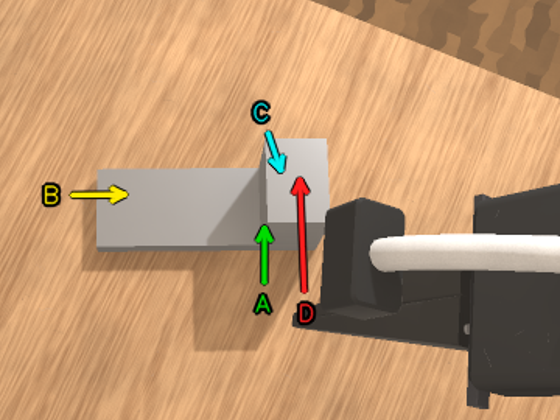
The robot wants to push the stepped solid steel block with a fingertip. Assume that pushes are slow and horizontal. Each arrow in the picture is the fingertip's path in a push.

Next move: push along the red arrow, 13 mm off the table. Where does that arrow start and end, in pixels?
From (304, 290) to (299, 180)

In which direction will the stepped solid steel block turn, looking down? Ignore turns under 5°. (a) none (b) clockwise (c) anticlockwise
c
